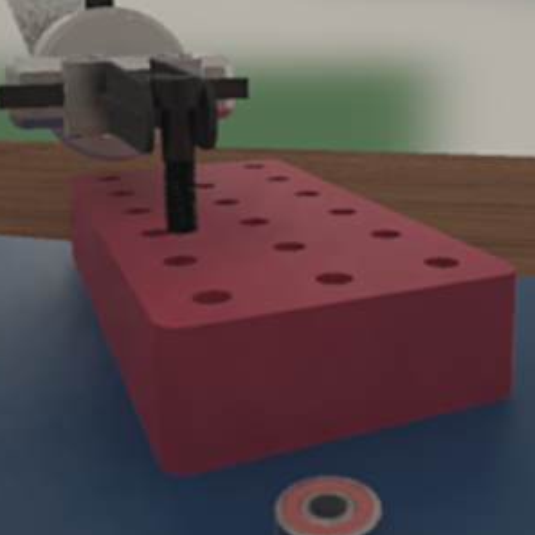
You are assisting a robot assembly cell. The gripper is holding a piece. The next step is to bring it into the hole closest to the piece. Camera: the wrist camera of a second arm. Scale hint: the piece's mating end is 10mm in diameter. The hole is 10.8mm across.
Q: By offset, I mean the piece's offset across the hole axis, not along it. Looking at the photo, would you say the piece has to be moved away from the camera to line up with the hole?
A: Yes

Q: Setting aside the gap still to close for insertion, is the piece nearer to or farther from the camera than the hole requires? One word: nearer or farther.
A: nearer

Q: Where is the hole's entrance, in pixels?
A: (180, 260)

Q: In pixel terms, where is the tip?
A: (181, 230)

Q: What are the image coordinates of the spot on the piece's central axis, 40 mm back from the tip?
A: (176, 94)

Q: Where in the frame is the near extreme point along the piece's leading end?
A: (182, 235)

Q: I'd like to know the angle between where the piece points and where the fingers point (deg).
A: 90°

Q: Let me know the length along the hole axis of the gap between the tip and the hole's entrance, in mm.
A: 10.6 mm
